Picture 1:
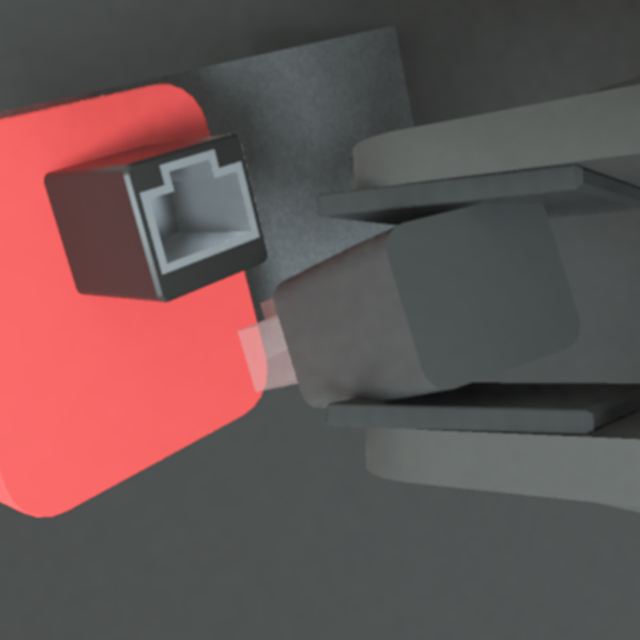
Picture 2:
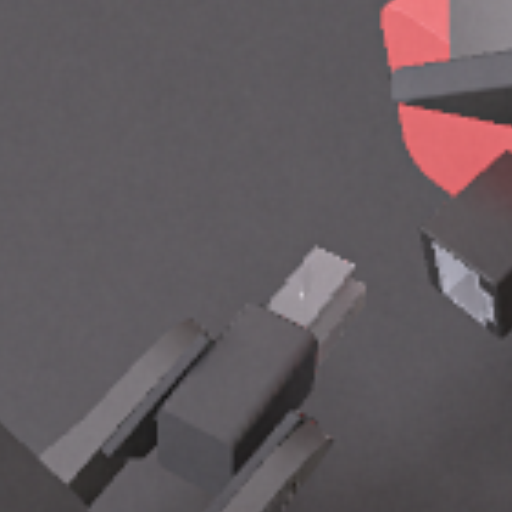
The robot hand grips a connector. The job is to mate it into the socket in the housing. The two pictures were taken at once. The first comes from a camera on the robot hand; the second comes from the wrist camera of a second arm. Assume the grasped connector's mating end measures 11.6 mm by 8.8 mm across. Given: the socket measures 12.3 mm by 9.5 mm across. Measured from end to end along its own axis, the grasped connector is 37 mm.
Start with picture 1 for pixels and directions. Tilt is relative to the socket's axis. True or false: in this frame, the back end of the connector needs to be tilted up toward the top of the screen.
False

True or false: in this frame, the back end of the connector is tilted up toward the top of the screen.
True

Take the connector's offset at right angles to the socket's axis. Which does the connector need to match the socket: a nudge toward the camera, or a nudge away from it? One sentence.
It needs a nudge toward the camera.

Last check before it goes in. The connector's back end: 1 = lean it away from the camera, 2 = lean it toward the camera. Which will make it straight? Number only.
1

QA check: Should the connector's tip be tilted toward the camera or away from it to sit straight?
The tip should be tilted 20° toward the camera.

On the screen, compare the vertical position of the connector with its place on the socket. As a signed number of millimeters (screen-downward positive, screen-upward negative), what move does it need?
-13.8 mm

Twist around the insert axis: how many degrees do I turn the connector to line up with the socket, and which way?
6°, counterclockwise

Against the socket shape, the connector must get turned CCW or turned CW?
CCW

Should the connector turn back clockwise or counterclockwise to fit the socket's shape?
counterclockwise
